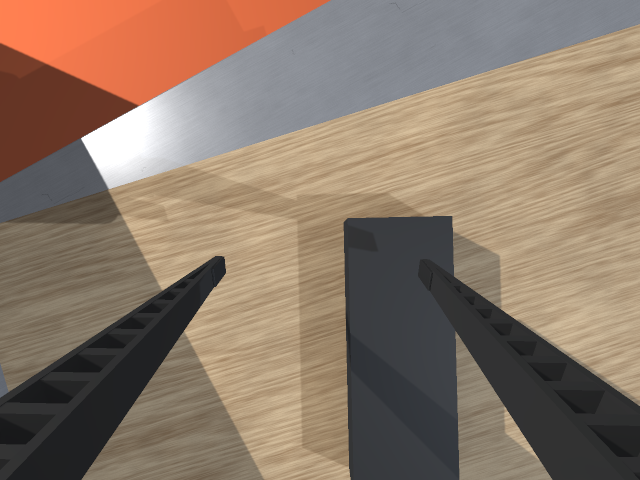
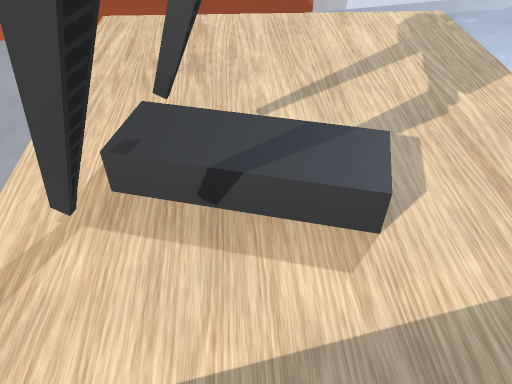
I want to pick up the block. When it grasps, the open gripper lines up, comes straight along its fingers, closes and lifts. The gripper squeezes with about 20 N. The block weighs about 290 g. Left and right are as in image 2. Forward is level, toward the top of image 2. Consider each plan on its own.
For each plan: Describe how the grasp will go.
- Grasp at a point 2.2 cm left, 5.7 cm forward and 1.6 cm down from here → The fingers miss it, and close on air.
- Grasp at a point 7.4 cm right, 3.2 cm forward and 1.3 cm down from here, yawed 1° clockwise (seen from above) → The fingers miss it, and close on air.
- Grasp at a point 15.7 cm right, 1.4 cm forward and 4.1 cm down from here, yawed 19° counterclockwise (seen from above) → It slips out as the fingers close.
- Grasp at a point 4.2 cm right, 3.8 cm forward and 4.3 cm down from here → It's held firmly, and lifts cleanly.
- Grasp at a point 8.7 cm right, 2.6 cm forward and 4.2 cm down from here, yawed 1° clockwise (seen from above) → It's held firmly, and lifts cleanly.
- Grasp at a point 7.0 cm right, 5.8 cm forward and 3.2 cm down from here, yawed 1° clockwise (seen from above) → A finger hits the block on the way in.
